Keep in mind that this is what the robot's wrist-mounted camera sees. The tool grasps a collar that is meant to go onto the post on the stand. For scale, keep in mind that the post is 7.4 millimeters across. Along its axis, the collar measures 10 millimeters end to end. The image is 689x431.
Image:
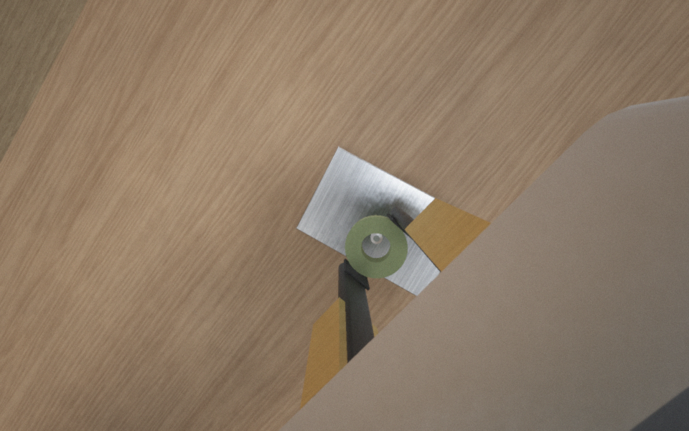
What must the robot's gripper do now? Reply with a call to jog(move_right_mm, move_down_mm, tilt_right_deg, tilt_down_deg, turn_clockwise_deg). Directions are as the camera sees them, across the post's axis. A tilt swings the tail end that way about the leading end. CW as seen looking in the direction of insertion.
jog(0.3, -0.3, 0, 0, 0)
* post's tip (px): (376, 238)
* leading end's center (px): (375, 244)
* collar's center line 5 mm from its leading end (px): (375, 246)
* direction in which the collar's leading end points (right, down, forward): [0.13, -0.09, 0.99]
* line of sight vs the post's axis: 10°

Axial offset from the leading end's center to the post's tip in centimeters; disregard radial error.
Can't tell exactly when looking along the axis: about 0.3 to 2.1 cm. A side view would settle it.
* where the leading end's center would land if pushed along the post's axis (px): (376, 239)
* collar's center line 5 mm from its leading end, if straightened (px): (375, 246)
